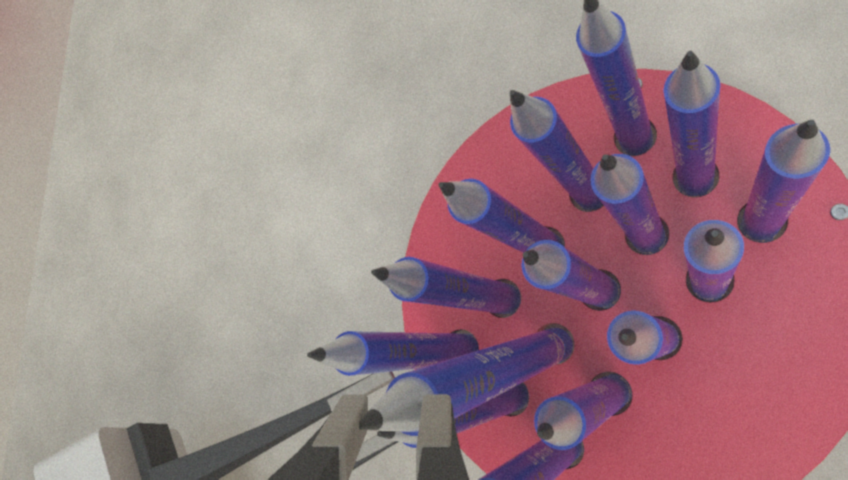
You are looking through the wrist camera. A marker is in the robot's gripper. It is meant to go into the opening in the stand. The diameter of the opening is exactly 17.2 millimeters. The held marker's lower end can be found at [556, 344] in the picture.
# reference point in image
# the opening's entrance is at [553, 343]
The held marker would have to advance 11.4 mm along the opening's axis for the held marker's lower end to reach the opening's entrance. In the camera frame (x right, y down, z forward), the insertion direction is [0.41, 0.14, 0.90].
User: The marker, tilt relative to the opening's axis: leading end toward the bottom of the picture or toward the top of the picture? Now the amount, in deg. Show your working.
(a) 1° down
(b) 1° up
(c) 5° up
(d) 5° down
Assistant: Leading end at [556, 344]
50 mm back along its center line: [519, 359]
If it were straight, that would be at [523, 345]
The difference has a component of 14.2 px toward the bottom of the picture
At about 3.14 px/mm, that's 14.2 / 3.14 = 4.5 mm
Its tail end leans asin(4.5 / 50) = 5° that way, so its leading end points toward the top of the picture
=> c
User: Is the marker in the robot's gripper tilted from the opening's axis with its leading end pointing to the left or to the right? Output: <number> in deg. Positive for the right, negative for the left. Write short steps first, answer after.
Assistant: Leading end at [556, 344]
50 mm back along its center line: [519, 359]
If it were straight, that would be at [523, 345]
The difference has a component of 4.8 px to the left
At about 3.02 px/mm, that's 4.8 / 3.02 = 1.6 mm
Its tail end leans asin(1.6 / 50) = 2° that way, so its leading end points to the right
=> 2
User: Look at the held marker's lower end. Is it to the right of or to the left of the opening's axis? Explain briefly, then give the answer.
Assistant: Leading end at [556, 344], opening at [553, 343]
Gap along the axis ≈ 11.4 mm
Pushed straight in, it lands at [562, 344]
Its miss has a component of 8.6 px to the right
Scale that way ≈ 2.42 px/mm
Offset = 8.6 / 2.42 = 3.6 mm
=> right
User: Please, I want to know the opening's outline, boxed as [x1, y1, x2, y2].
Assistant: [533, 322, 574, 364]
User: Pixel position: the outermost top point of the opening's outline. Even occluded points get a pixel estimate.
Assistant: [552, 322]
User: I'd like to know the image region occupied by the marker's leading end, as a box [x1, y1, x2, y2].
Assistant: [542, 330, 570, 358]
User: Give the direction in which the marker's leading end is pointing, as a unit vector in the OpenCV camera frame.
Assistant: [0.43, 0.05, 0.90]
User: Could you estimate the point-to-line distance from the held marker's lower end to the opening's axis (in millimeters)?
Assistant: 3.6
